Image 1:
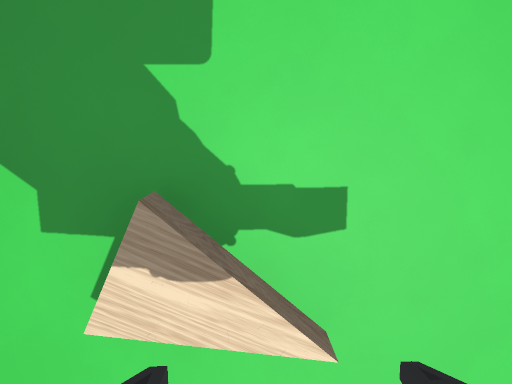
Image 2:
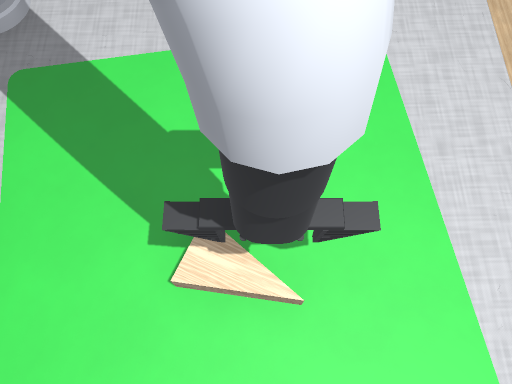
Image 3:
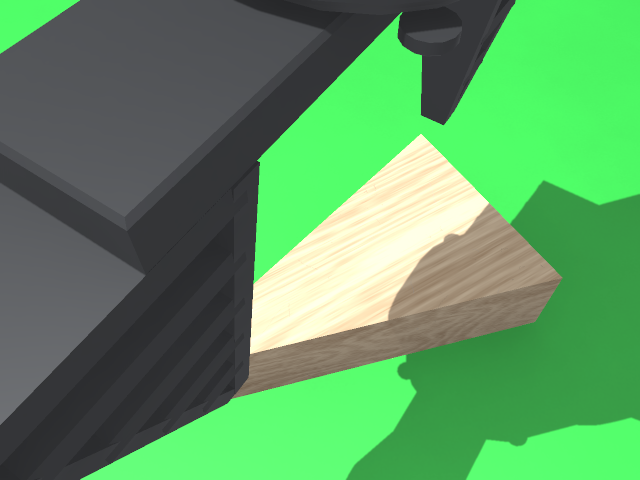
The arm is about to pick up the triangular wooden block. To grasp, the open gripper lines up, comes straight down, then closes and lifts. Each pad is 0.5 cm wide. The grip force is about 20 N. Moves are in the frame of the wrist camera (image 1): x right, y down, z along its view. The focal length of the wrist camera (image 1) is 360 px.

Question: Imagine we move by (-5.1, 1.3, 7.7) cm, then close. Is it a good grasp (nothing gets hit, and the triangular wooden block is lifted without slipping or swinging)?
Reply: No.

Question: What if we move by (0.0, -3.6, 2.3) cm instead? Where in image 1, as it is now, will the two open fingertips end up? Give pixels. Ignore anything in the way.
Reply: (184, 232) and (373, 230)

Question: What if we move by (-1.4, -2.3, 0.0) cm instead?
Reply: (115, 290) and (348, 287)

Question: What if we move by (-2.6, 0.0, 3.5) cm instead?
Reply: (121, 326) and (293, 323)

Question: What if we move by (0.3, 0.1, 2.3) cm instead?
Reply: (193, 342) and (381, 338)
